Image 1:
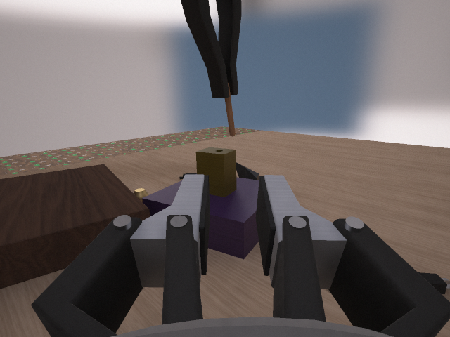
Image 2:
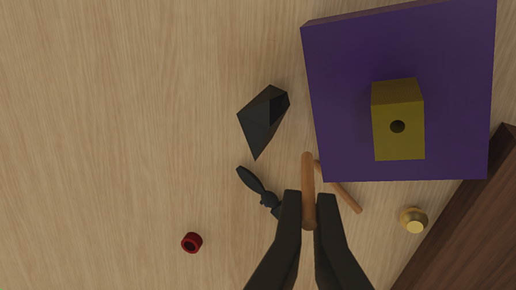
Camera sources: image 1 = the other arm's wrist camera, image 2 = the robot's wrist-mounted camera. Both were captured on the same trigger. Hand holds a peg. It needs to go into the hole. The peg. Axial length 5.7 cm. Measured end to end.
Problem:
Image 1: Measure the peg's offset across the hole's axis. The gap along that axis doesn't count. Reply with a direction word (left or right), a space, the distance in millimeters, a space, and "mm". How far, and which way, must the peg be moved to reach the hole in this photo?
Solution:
left 14.0 mm
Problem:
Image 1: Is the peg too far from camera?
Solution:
Yes
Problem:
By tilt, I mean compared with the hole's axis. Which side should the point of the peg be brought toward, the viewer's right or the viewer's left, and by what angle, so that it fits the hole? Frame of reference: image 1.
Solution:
The viewer's left, 7°
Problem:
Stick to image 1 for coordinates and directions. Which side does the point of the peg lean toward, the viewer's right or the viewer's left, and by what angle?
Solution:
The viewer's right, 7°
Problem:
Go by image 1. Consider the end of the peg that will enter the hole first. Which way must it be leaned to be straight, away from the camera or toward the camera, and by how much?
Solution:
Toward the camera, 8°
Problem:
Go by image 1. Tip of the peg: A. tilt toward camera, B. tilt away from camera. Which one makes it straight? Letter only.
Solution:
A
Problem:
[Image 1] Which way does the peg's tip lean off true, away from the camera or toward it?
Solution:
Away
